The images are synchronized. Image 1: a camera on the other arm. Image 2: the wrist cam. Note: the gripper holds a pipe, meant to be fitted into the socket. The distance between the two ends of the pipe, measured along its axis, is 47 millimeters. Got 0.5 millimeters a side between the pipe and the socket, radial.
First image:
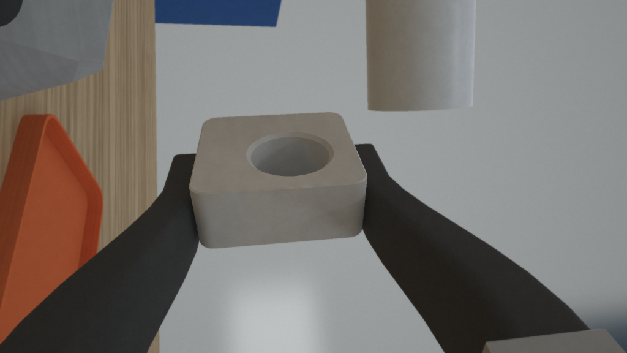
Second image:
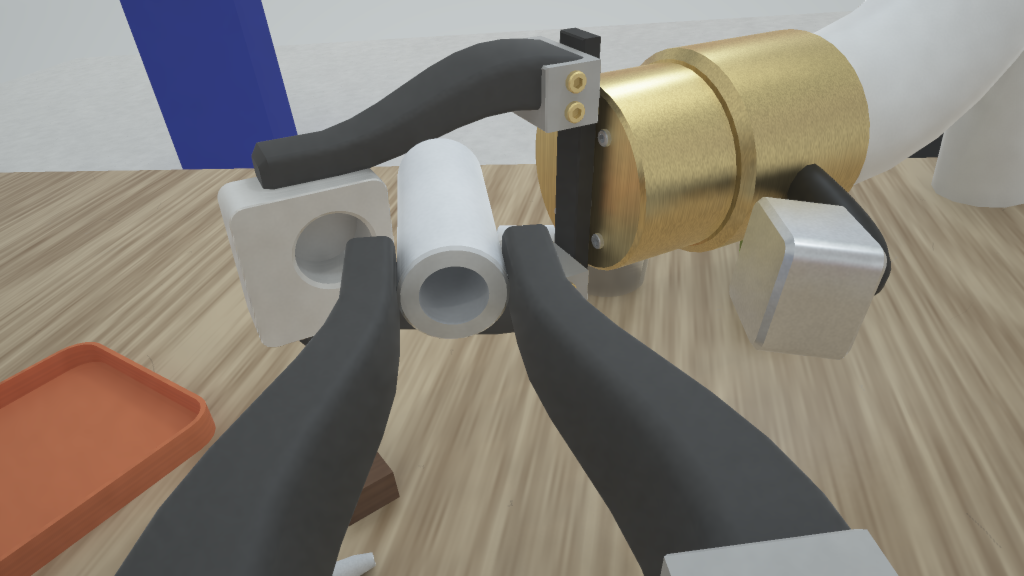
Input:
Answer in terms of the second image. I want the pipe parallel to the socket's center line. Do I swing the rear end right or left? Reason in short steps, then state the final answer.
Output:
Tip at (440, 178)
30 mm back along its center line: (448, 245)
If it were straight, that would be at (505, 234)
The difference has a component of 54.1 px left
At about 4.93 px/mm, that's 54.1 / 4.93 = 11.0 mm
Its rear end leans asin(11.0 / 30) = 22° that way, so its tip points right
Answer: Right
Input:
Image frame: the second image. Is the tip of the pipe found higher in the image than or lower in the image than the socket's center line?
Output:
Higher
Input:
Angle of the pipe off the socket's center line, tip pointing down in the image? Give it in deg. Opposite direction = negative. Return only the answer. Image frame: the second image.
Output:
-1
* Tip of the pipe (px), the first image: (418, 107)
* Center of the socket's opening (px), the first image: (290, 152)
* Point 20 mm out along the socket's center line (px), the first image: (288, 74)
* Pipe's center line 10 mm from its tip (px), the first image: (418, 51)
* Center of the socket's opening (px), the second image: (336, 251)
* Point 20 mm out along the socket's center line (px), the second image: (362, 289)
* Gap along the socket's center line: 20.3 mm
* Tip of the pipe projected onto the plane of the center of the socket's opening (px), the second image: (406, 148)
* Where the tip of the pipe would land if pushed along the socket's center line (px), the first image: (404, 195)
